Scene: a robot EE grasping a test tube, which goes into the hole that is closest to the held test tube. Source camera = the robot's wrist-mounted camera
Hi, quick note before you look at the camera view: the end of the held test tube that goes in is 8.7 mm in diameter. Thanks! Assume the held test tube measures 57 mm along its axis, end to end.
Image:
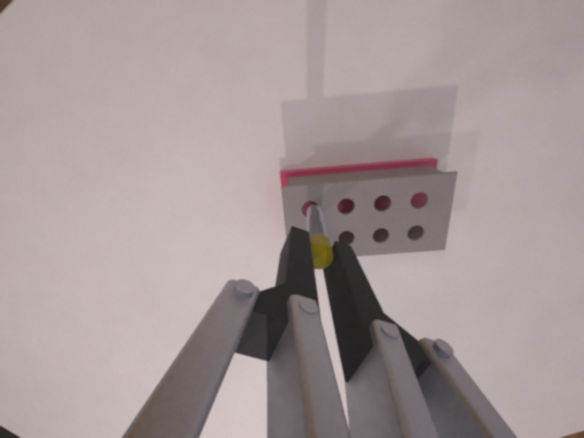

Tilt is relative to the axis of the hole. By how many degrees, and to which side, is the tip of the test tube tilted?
2° to the right

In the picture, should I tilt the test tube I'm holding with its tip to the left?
Yes

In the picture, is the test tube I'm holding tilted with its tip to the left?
No

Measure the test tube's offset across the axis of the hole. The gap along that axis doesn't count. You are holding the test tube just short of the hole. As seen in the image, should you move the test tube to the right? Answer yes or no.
No

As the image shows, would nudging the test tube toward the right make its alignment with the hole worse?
Yes

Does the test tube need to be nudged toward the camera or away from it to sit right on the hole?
Toward it

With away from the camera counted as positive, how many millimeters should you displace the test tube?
-1.3 mm

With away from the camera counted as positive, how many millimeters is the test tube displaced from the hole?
1.3 mm

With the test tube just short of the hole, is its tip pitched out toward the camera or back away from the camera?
Back away from the camera

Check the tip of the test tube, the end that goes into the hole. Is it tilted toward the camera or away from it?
Away from it

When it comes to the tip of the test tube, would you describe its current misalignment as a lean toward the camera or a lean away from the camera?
Away
